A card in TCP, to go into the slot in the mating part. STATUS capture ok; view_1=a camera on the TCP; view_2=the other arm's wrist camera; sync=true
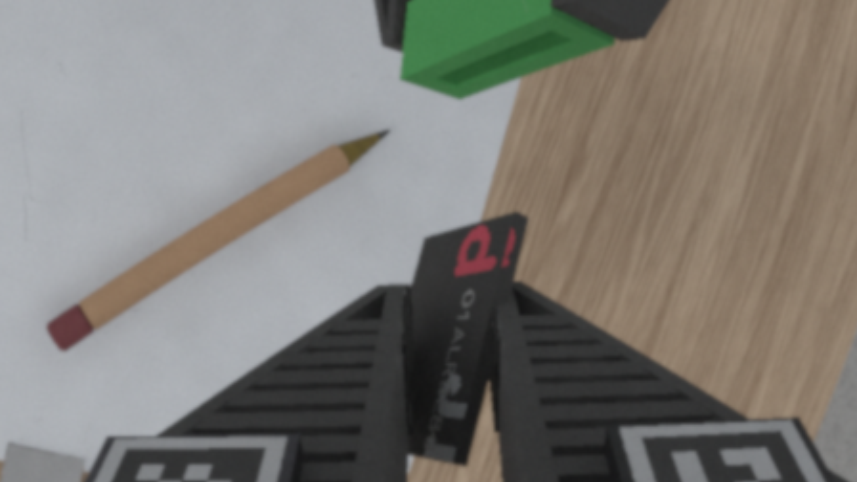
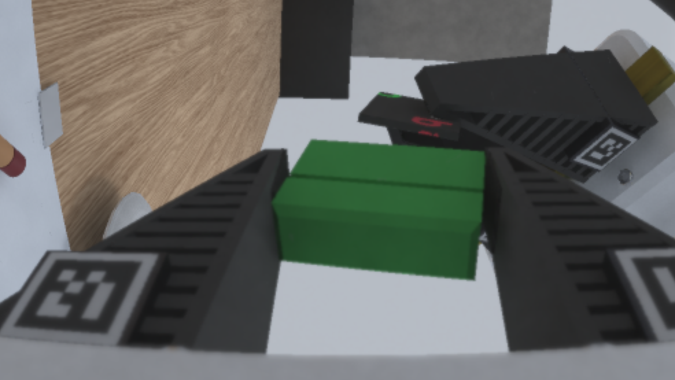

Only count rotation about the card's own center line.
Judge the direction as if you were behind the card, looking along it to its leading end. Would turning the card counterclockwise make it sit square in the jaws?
Yes
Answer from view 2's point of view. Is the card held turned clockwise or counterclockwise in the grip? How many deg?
31 degrees counterclockwise
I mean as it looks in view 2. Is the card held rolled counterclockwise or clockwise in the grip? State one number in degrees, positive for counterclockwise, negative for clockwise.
+31
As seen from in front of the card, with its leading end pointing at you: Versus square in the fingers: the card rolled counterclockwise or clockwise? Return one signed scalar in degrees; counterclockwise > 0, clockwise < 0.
+31
